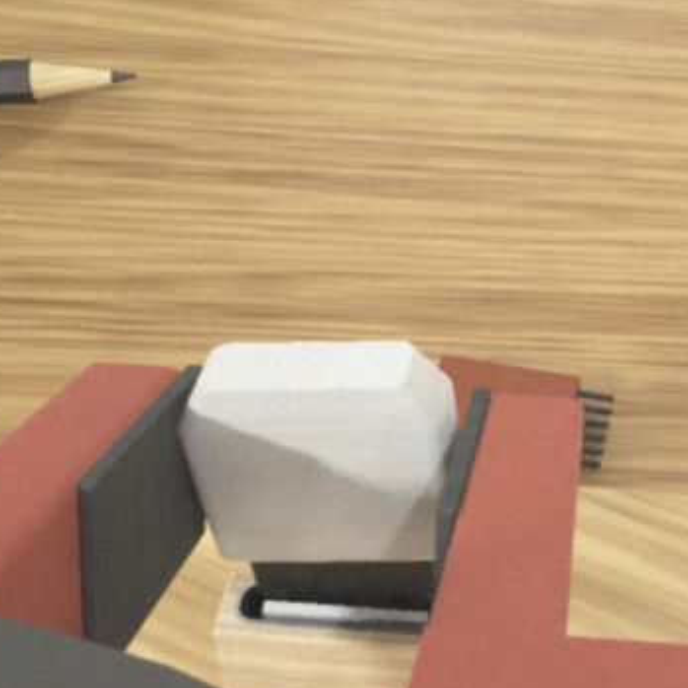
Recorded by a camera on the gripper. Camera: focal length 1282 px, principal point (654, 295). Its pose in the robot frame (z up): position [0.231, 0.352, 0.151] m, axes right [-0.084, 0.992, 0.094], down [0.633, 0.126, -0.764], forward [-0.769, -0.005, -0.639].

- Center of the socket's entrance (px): (345, 607)
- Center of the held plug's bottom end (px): (359, 582)
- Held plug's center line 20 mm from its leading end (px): (332, 469)
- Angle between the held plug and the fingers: 70°
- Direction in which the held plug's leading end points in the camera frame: [0.03, 0.81, 0.59]
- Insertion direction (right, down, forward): [-0.09, 0.76, 0.64]
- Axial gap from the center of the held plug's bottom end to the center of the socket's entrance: 2 mm
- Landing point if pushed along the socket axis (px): (360, 590)
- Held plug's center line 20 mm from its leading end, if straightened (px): (350, 477)
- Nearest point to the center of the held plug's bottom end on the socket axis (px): (344, 599)
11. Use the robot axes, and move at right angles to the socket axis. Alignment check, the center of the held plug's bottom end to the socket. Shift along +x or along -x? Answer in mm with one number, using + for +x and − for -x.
3
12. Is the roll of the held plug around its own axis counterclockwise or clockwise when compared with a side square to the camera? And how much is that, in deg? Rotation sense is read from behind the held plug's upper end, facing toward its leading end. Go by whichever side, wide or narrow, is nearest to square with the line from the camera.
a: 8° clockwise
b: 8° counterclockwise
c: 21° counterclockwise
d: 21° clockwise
d
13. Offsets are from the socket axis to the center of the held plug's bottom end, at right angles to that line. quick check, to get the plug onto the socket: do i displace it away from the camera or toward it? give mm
toward the camera, 2 mm
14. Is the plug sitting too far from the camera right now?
Yes
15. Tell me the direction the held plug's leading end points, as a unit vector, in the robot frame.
[0.05, 0.13, -0.99]
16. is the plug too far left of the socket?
no
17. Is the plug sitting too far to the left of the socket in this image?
No
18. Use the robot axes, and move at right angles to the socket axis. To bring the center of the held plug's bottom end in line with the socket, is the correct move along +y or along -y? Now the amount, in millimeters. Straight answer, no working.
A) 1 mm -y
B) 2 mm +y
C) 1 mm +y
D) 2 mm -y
A
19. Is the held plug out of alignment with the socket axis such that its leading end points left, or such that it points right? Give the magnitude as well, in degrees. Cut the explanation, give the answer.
6° right
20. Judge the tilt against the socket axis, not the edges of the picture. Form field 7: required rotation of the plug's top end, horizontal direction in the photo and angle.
Right, 6°
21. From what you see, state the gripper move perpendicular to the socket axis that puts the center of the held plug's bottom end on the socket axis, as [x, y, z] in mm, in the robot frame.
[2.9, -1.2, 0.0]
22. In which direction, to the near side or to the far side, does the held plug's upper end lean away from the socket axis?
Far side
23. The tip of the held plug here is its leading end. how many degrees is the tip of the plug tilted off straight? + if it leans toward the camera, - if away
+5°
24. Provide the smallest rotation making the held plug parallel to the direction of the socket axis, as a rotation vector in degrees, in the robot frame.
[-7, 3, 0]
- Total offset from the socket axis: 3 mm
